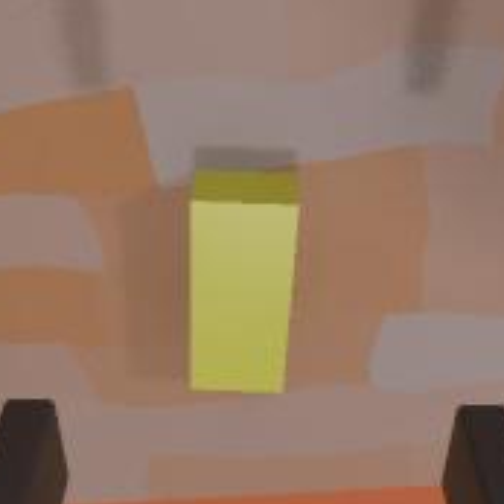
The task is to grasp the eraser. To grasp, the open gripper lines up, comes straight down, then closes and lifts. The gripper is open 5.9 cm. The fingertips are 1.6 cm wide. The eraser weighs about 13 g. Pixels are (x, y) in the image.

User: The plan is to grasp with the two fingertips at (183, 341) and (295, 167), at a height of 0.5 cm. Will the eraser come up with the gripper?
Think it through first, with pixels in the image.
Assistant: Way in: a finger hits the eraser at (191, 386).
Answer: No
